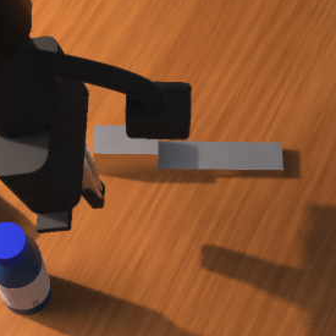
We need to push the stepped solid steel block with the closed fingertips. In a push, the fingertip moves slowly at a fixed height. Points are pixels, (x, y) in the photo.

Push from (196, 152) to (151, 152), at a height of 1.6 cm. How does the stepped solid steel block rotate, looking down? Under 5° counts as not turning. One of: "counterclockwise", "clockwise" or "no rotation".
no rotation
